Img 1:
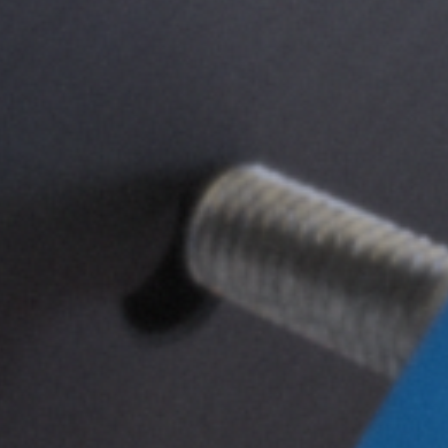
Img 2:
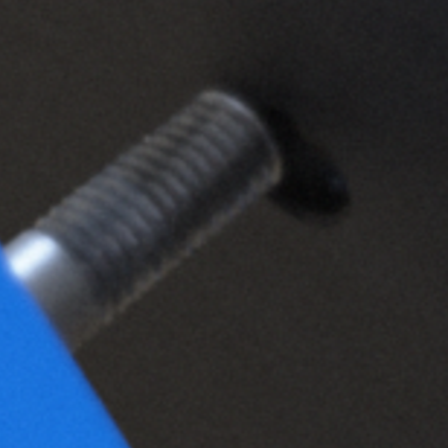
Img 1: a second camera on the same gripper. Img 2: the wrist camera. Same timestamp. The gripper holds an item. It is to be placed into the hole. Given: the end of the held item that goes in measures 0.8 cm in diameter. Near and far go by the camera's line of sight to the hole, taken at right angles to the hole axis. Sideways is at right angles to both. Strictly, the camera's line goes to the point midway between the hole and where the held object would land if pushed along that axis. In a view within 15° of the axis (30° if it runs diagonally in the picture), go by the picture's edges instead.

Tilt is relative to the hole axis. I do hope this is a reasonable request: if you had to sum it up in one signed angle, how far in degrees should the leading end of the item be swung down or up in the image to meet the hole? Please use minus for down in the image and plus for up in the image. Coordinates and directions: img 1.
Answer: +3°
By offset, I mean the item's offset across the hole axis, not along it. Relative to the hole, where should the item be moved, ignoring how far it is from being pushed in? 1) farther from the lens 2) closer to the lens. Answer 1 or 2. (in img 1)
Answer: 2
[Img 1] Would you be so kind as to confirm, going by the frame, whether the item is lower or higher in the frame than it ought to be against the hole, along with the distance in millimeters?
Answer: Higher, 3.6 mm
